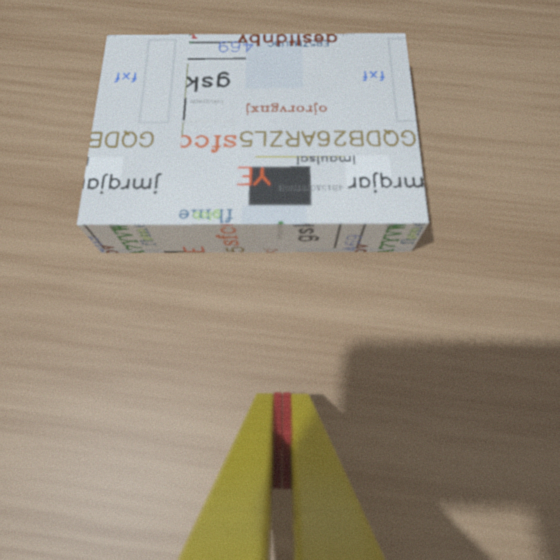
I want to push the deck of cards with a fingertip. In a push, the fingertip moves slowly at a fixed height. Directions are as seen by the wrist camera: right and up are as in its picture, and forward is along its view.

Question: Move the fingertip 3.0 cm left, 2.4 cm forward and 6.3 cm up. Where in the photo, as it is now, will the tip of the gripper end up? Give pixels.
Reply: [172, 159]

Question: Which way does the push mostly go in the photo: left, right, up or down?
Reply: up

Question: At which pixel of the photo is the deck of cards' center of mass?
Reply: [256, 141]

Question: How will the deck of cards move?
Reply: It slides, and turns clockwise by about 30° (seen from above).

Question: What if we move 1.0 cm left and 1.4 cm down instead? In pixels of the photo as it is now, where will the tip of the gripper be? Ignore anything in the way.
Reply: [238, 479]
